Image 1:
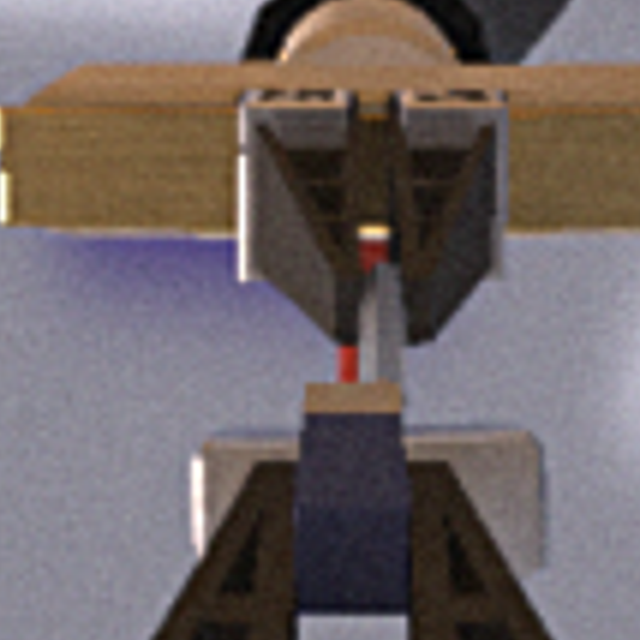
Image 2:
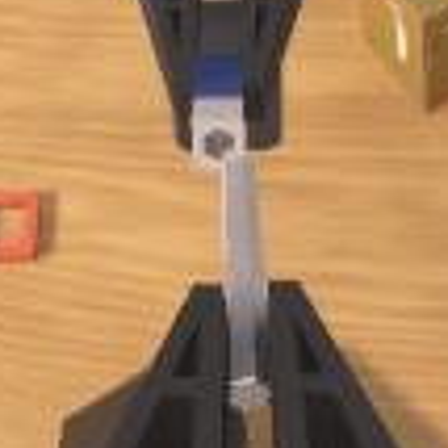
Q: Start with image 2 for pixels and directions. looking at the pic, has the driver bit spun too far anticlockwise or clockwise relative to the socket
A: clockwise

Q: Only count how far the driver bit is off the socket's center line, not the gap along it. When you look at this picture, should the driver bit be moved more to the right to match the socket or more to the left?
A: left

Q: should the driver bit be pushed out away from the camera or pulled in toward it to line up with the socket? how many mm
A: pushed out away from the camera, 2.1 mm

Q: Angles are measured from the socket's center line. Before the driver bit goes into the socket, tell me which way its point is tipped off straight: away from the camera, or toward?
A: Away

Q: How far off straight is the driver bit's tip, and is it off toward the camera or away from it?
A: 1.5°, away from the camera
